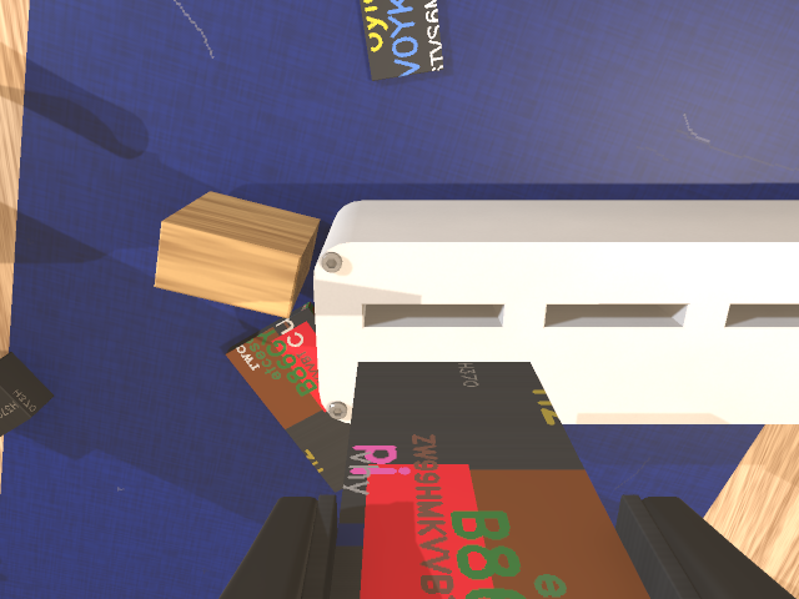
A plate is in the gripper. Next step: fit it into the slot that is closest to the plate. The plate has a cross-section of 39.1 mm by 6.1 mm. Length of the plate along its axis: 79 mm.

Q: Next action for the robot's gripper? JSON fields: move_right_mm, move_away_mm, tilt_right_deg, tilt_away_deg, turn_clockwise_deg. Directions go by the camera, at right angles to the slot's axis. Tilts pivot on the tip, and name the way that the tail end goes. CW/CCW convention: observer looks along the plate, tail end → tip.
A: {"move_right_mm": 0.1, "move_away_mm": 0.1, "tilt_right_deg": 0, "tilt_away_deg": 1, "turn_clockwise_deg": 0}
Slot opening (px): (433, 316)
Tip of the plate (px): (443, 373)
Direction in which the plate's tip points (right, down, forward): [0.00, -0.36, 0.93]
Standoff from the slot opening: 33.6 mm
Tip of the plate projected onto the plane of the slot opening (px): (433, 316)
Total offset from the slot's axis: 0.1 mm
